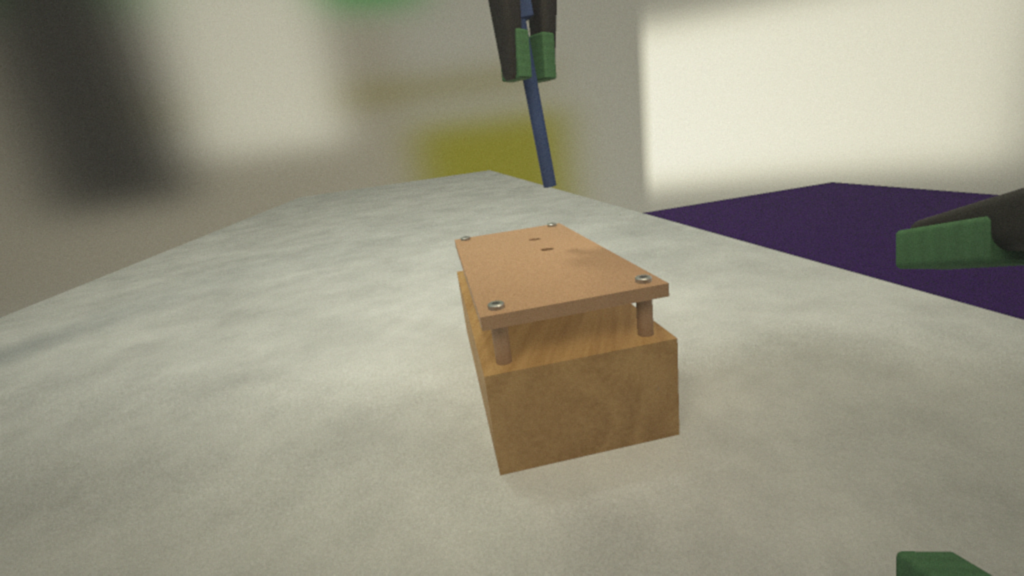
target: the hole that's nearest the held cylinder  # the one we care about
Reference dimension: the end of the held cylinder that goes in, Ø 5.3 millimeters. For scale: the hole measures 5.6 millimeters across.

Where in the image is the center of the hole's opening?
(547, 249)
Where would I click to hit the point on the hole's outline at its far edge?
(547, 247)
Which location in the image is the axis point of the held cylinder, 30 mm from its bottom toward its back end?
(535, 107)
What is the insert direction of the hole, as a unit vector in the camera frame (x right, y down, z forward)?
[0.12, 0.94, 0.30]
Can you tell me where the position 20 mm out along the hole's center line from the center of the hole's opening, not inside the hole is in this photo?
(542, 201)
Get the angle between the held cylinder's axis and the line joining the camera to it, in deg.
79.2 deg
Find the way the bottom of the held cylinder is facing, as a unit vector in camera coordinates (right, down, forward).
[0.22, 0.90, 0.37]
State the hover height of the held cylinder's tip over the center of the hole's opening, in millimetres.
26 mm
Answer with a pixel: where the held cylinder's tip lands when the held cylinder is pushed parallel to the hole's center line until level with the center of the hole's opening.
(556, 249)
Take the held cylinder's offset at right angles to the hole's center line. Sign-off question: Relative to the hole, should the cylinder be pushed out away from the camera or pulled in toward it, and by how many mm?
Out away from the camera, 3 mm
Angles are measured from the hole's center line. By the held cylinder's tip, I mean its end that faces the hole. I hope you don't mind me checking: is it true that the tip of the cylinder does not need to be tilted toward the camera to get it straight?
No
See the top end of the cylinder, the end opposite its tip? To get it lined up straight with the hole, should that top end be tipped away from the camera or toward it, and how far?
Away from the camera, 4.8 degrees.
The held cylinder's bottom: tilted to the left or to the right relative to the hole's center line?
right
